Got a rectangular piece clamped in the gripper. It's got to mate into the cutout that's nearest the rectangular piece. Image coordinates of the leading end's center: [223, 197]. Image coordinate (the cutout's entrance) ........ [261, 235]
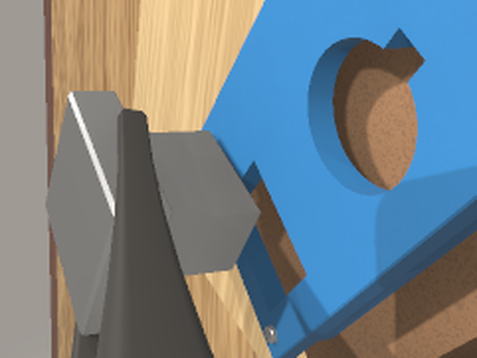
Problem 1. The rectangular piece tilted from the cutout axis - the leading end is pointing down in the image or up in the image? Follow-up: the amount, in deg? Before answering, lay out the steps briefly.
Leading end at [223, 197]
30 mm back along its center line: [127, 205]
If it were straight, that would be at [125, 210]
The difference has a component of 4.3 px up in the image
At about 3.75 px/mm, that's 4.3 / 3.75 = 1.1 mm
Its tail end leans asin(1.1 / 30) = 2° that way, so its leading end points down in the image
Answer: down, 2 deg
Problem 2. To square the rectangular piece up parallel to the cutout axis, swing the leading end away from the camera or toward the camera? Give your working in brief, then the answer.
Leading end at [223, 197]
30 mm back along its center line: [127, 205]
If it were straight, that would be at [125, 210]
The difference has a component of 2.7 px toward the camera
At about 1.08 px/mm, that's 2.7 / 1.08 = 2.5 mm
Its tail end leans asin(2.5 / 30) = 5° that way, so its leading end points away from the camera
Answer: toward
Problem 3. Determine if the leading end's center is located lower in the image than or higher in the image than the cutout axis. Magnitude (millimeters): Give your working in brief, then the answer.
Leading end at [223, 197], cutout at [261, 235]
Gap along the axis ≈ 3.0 mm
Pushed straight in, it lands at [233, 196]
Its miss has a component of 42.5 px up in the image
Scale that way ≈ 3.74 px/mm
Offset = 42.5 / 3.74 = 11.4 mm
Answer: higher, 11.4 mm
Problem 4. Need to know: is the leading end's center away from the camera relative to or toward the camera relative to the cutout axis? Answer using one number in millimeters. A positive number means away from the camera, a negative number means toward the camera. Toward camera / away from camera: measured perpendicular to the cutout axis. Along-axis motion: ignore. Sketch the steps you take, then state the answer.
Leading end at [223, 197], cutout at [261, 235]
Gap along the axis ≈ 3.0 mm
Pushed straight in, it lands at [233, 196]
Its miss has a component of 20.3 px away from the camera
Scale that way ≈ 1.71 px/mm
Offset = 20.3 / 1.71 = 11.9 mm
Answer: 11.9
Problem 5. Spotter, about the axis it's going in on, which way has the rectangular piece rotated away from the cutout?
Counterclockwise
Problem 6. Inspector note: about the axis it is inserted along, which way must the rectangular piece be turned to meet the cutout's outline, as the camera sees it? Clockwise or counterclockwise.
clockwise
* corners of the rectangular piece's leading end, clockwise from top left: [213, 136], [260, 211], [234, 263], [193, 186]
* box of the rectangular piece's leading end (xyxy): [193, 136, 260, 263]
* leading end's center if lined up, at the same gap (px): [251, 236]
